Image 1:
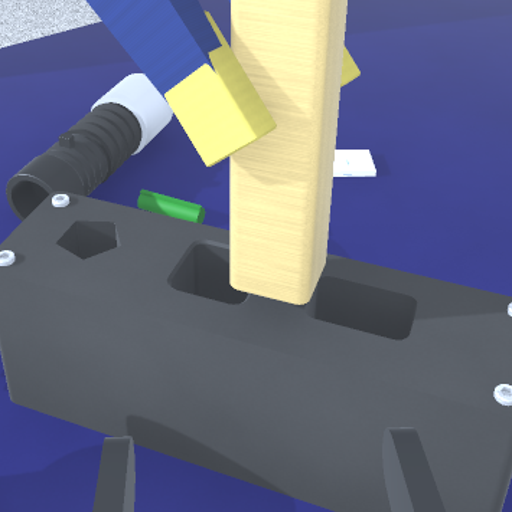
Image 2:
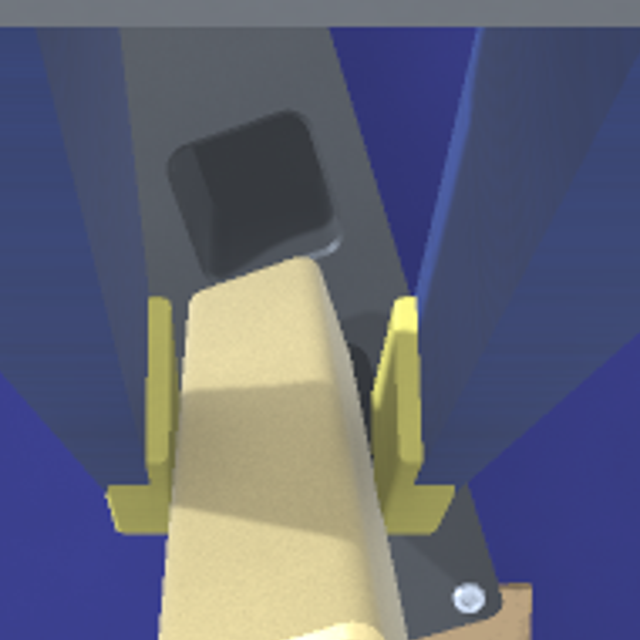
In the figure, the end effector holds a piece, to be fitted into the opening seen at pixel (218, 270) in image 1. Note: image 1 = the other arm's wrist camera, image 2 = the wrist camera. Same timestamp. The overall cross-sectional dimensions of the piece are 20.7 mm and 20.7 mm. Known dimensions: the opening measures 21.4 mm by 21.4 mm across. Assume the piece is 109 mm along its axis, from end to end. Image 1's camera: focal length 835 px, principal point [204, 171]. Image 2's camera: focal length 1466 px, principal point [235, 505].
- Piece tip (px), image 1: [278, 274]
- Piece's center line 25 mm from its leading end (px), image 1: [282, 194]
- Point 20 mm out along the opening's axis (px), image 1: [217, 211]
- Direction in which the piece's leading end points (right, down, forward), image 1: [0.01, 0.84, 0.55]
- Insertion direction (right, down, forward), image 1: [0.01, 0.84, 0.55]
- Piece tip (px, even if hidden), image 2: [270, 334]
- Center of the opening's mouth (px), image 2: [256, 200]
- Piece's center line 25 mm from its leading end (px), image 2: [274, 394]
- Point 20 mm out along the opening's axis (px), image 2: [258, 236]
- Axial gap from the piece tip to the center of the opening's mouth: 7 mm
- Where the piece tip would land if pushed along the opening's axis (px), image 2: [269, 318]
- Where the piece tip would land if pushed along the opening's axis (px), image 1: [277, 296]

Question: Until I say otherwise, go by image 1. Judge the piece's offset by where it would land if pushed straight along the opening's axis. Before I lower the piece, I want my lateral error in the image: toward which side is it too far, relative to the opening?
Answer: The right.

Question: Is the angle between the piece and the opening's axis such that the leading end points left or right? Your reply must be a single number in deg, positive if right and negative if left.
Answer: 0

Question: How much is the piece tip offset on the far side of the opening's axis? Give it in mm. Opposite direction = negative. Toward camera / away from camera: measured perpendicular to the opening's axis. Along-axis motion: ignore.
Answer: -10

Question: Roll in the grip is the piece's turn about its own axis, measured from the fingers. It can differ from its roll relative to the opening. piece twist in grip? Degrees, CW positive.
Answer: -20°

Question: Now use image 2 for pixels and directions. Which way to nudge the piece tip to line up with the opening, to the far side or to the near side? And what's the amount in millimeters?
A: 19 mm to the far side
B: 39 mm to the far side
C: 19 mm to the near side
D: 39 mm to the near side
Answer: C

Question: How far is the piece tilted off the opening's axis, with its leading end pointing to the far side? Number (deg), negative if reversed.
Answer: 0
